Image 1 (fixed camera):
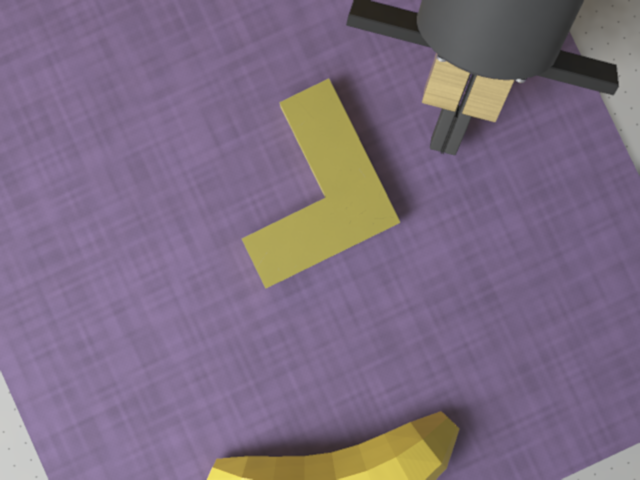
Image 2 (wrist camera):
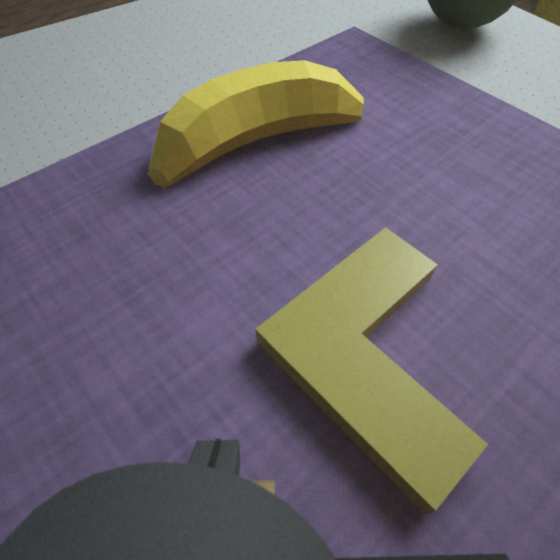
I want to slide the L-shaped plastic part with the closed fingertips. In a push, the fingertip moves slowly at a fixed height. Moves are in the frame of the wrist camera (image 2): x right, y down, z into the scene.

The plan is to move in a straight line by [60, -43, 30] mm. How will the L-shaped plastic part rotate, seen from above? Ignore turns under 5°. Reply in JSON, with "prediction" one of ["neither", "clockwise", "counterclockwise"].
{"prediction": "clockwise"}
